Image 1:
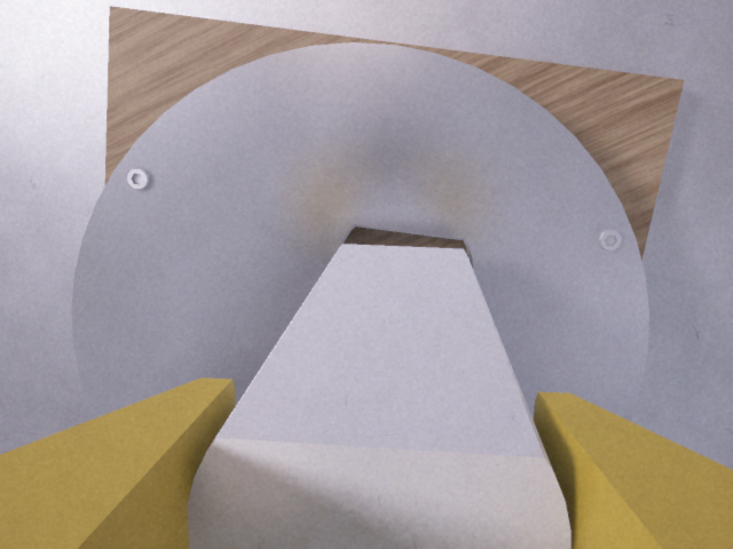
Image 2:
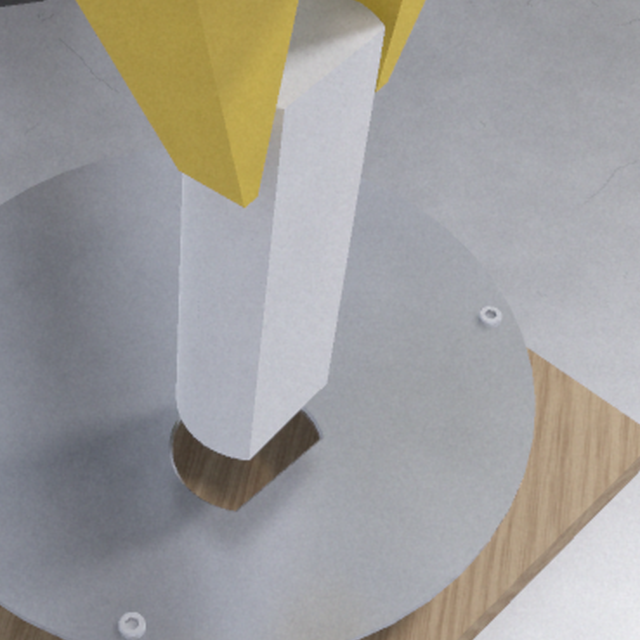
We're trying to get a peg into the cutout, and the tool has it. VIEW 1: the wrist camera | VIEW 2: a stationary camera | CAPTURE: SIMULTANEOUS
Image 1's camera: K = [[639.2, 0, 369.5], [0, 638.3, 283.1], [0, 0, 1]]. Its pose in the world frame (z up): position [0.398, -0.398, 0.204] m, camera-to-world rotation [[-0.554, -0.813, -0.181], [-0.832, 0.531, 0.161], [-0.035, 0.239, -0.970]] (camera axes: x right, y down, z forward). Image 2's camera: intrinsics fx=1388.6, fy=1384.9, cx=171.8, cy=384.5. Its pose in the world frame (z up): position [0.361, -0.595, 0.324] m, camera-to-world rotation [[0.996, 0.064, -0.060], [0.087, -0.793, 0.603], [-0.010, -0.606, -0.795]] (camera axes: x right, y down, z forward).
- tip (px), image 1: [400, 287]
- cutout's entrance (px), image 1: [403, 271]
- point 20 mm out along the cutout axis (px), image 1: [405, 287]
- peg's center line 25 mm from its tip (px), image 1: [398, 312]
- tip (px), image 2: [253, 397]
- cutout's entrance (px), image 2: [247, 446]
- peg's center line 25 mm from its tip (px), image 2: [259, 335]
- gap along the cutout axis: 21 mm
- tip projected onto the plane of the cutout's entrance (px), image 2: [250, 444]
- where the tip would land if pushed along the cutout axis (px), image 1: [400, 270]
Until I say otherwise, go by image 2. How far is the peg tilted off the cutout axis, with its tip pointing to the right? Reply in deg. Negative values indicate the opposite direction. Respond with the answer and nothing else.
-1
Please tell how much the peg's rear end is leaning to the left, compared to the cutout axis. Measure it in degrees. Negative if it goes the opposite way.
-1
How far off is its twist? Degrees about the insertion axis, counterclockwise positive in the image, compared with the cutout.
+6
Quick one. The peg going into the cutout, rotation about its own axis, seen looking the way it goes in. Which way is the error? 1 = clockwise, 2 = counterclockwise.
2
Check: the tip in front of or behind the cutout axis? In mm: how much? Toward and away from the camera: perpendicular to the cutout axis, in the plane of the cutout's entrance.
1 mm behind
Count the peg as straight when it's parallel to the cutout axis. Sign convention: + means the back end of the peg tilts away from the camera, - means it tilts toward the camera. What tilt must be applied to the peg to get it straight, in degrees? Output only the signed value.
-2
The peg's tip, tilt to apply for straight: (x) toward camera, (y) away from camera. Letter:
y
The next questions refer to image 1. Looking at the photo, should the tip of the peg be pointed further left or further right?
It should be pointed further left.
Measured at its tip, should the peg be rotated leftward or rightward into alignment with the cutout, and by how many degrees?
Leftward, 2°
